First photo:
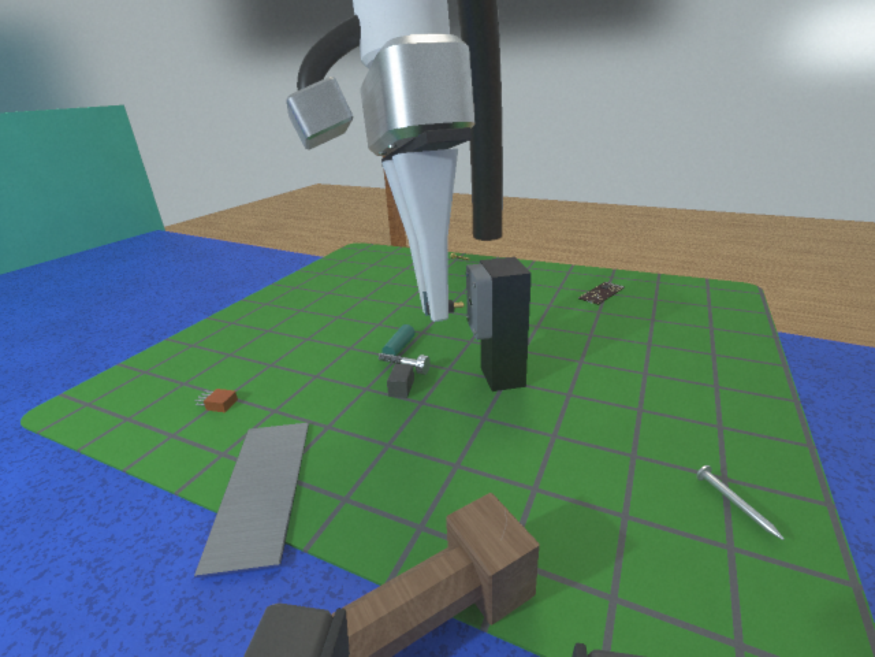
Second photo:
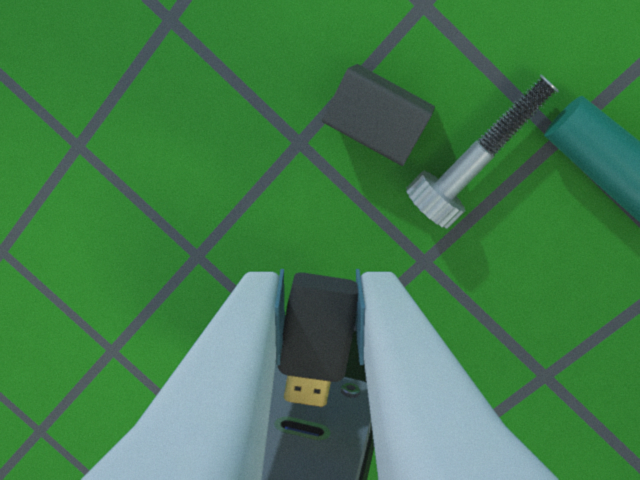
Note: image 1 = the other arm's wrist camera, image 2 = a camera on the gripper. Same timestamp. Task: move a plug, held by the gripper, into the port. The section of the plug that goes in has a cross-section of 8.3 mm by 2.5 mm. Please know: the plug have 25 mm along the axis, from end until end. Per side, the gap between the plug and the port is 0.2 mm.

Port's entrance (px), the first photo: (470,301)
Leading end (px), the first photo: (463,304)
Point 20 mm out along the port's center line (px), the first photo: (441,305)
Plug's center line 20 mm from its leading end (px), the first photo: (434,308)
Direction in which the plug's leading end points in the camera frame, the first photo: [0.99, -0.12, 0.08]
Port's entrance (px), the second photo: (302,428)
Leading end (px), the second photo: (304,401)
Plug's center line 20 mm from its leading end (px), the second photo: (321,307)
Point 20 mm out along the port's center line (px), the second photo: (314,336)
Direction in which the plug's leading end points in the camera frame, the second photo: [-0.16, 0.93, 0.33]
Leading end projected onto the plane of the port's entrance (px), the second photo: (301,424)
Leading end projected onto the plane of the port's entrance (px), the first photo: (470,303)

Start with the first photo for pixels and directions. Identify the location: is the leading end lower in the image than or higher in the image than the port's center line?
Lower

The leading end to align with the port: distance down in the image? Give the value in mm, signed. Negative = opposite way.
-1.2

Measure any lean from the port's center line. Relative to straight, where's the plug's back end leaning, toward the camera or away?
It's leaning away from the camera.

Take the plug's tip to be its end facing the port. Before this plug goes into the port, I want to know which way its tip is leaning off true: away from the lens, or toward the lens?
Toward the lens

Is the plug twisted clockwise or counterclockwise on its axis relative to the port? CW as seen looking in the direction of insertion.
Counterclockwise

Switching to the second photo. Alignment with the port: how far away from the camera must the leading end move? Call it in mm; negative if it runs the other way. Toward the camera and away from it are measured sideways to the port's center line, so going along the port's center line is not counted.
-1.2

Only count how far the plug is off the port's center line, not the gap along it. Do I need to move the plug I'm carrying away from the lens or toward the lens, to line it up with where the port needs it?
I need to move it toward the lens.
